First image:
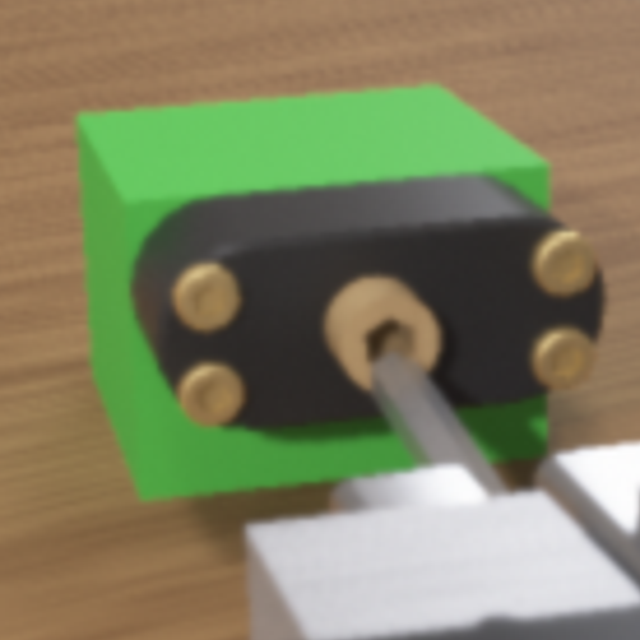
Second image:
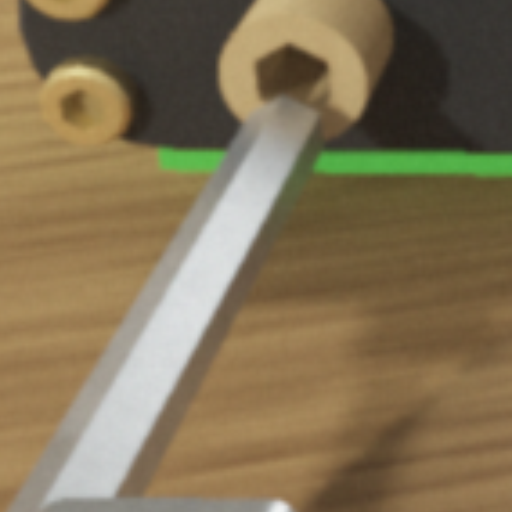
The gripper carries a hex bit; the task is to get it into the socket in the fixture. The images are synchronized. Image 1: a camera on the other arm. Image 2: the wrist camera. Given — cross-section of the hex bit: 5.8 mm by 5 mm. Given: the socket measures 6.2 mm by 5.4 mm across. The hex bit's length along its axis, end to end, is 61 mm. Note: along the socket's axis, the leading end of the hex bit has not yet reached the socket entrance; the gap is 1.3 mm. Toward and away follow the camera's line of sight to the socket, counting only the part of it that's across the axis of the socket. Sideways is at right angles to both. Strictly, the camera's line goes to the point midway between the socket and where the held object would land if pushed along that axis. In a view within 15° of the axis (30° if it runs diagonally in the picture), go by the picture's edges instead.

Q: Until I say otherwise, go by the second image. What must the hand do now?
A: Swing the hex bit's tail end 3 deg to the near side, pivoting on its tip. Move the hex bit 0.0014 m left and 0.0026 m to the near side. Then push it straight in.
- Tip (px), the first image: (392, 375)
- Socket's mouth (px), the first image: (390, 344)
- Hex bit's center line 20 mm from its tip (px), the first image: (444, 453)
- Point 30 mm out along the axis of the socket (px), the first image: (476, 449)
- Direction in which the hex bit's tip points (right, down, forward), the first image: [-0.15, -0.35, 0.92]
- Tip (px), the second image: (289, 126)
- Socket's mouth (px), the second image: (293, 80)
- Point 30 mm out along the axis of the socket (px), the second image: (112, 381)
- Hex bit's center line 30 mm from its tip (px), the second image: (100, 461)
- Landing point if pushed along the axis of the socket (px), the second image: (295, 116)
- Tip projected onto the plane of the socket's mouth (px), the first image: (389, 371)
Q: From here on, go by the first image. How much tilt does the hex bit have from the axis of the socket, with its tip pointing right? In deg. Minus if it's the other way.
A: 1
